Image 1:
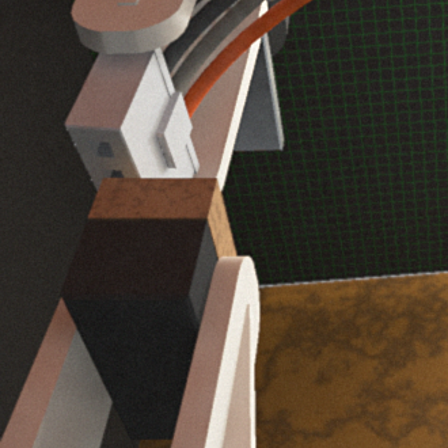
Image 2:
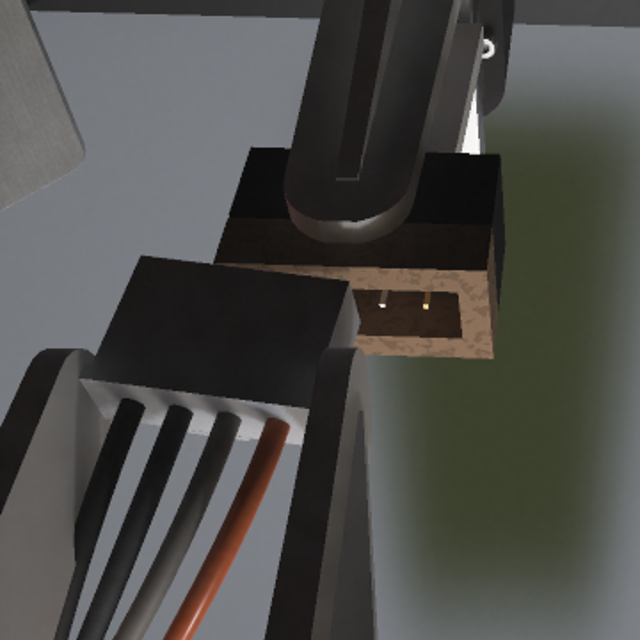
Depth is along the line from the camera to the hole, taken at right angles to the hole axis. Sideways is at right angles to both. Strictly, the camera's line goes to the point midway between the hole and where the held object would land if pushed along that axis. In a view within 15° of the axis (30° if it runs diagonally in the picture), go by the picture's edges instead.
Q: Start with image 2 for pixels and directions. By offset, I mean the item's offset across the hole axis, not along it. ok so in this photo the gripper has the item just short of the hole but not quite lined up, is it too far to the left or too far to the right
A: too far to the left
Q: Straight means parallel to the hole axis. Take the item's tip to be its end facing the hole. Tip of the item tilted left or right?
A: Right
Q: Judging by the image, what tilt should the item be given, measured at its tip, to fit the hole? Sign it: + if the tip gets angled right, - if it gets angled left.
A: -4°
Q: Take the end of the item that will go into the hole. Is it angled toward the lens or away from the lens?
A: Toward the lens
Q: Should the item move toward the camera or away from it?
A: away
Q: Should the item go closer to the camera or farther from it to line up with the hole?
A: Farther
